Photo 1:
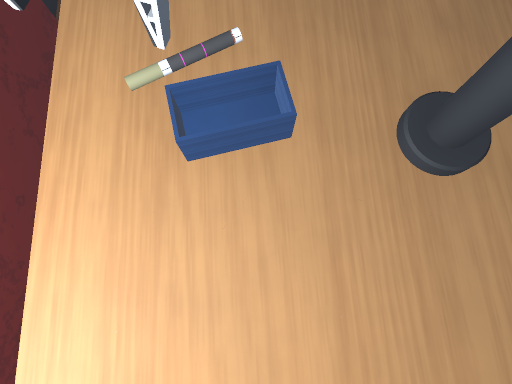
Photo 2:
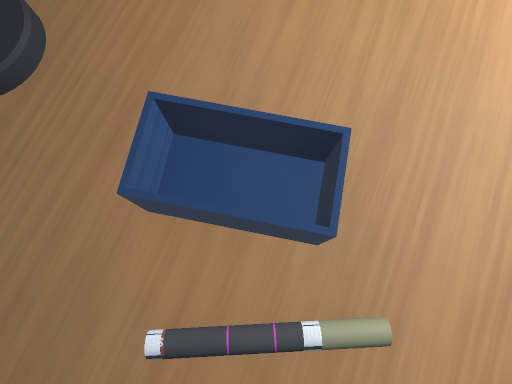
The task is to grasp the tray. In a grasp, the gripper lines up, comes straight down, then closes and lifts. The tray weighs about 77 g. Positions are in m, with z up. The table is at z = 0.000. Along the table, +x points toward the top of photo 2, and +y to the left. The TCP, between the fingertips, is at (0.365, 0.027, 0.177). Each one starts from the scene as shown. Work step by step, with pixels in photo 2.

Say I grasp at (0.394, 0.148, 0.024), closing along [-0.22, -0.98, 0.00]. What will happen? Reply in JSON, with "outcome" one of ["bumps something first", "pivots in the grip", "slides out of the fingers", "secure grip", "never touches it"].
Open fingertips: (101, 116) and (215, 141)
Their height above the table: 0.024 m
Way in: clear.
The fingers overlap it by 0.027 m from their tips.
Width at the pads: 0.003 m
Once gripped, the pads press on it head-on.
Weight: about 77 g
Center of mass: (239, 176), 0.058 m horizontally from the middle of where it's gripped
The pads can hold that.
Answer: {"outcome": "secure grip"}

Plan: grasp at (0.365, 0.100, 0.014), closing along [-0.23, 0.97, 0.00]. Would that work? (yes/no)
Open fingertips: (176, 190) and (290, 165)
Their height above the table: 0.014 m
Way in: a finger hits the tray at (318, 128).
Answer: no

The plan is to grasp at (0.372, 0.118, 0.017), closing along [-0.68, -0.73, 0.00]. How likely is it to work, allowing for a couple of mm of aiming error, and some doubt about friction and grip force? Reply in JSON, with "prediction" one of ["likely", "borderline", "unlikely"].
Open fingertips: (165, 129) and (248, 205)
Their height above the table: 0.017 m
Way in: a finger hits the tray at (153, 97).
Answer: {"prediction": "unlikely"}

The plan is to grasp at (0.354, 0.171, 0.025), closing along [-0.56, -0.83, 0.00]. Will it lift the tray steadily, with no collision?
Open fingertips: (67, 156) and (163, 224)
Their height above the table: 0.025 m
Way in: clear.
The fingers overlap it by 0.026 m from their tips.
They only catch its edge, so the first finger pushes it aside.
Answer: No
